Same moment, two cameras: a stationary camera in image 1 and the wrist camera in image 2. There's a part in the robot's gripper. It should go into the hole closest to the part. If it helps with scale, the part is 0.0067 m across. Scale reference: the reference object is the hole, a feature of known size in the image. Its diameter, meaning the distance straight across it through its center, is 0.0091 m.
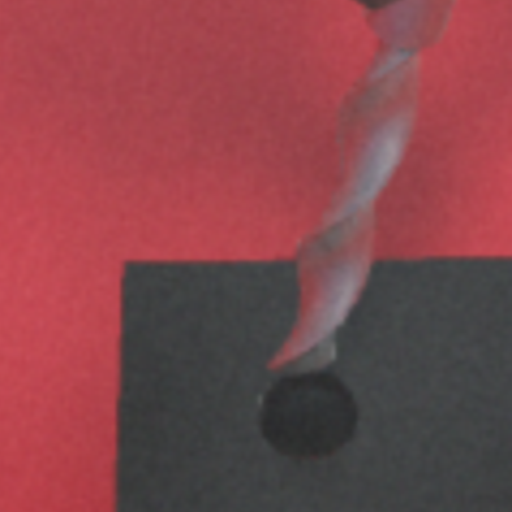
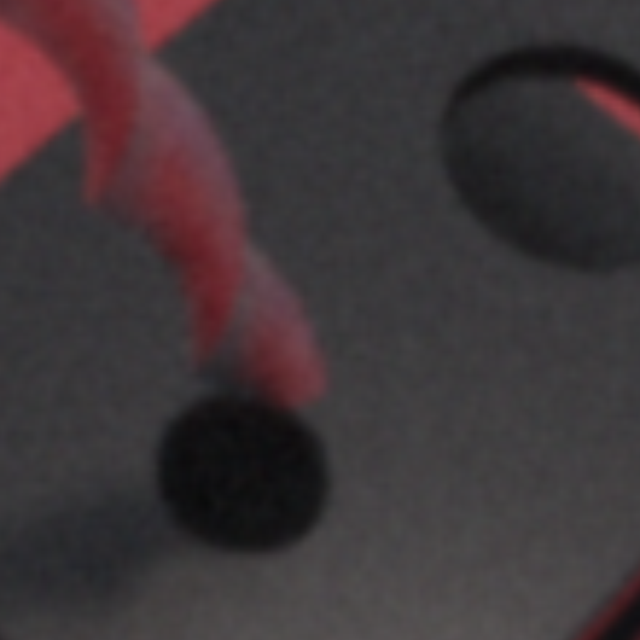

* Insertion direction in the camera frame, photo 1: [0.04, 0.39, 0.92]
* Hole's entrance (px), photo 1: (307, 413)
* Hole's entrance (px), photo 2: (242, 470)
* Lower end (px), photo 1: (302, 360)
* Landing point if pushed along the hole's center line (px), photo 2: (241, 471)
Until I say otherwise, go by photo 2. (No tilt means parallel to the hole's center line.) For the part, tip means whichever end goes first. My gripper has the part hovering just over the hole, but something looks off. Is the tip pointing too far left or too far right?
Too far right.
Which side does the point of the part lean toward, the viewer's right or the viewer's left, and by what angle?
The viewer's right, 20°
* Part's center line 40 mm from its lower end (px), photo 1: (402, 28)
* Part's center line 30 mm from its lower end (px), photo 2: (92, 61)
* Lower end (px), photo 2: (263, 376)
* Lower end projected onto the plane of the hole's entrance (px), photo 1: (307, 412)
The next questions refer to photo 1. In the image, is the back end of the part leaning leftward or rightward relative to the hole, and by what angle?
Rightward, 16°
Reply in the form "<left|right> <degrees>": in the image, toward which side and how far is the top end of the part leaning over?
right 16
